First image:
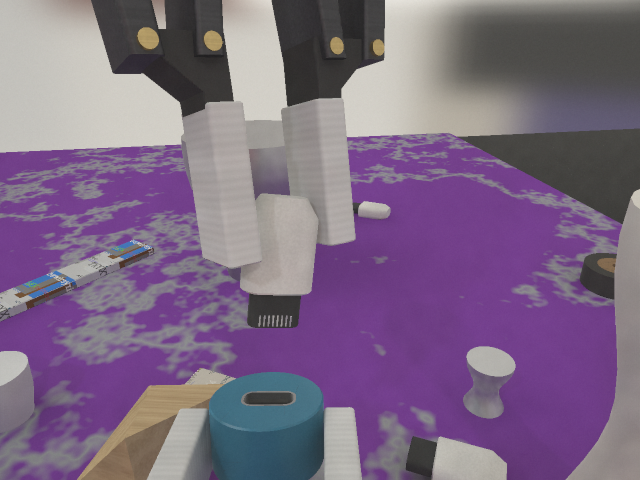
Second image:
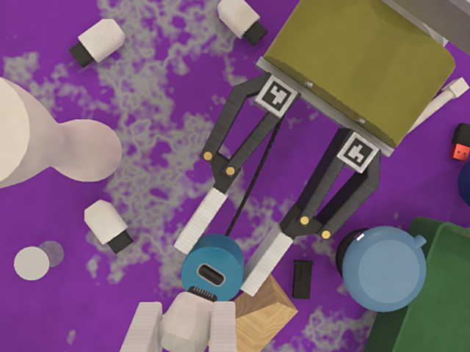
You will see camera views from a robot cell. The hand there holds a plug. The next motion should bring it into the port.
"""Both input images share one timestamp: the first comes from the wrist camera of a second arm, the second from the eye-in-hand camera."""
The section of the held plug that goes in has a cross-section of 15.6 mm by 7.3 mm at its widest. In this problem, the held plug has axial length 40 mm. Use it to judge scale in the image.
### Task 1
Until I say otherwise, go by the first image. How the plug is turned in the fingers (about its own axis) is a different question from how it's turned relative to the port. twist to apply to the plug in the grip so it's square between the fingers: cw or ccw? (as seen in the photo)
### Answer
ccw
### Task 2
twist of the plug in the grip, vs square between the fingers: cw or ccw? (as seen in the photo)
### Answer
cw
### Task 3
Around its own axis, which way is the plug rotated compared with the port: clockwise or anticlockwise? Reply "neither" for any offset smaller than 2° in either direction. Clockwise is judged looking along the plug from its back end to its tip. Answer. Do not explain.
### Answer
Anticlockwise
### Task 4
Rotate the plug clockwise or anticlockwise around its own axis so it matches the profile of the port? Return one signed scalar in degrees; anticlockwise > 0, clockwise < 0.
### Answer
-15
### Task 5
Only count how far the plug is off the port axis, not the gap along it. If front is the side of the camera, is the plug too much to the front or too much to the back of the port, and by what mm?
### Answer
Too much to the front, 1.3 mm.
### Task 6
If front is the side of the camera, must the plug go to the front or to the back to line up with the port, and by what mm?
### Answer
To the back, 1.3 mm.
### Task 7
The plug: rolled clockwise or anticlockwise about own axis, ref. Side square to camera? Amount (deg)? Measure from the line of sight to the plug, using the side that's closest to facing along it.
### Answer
Anticlockwise, 11°
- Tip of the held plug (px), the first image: (272, 323)
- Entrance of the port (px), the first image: (268, 398)
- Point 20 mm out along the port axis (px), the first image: (266, 339)
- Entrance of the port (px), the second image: (211, 274)
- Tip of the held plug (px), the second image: (202, 296)
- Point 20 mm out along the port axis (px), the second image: (206, 293)
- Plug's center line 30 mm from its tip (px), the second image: (184, 331)
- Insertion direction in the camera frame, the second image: [0.06, -0.22, 0.97]
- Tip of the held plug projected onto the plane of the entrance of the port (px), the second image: (209, 271)
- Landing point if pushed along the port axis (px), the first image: (274, 400)
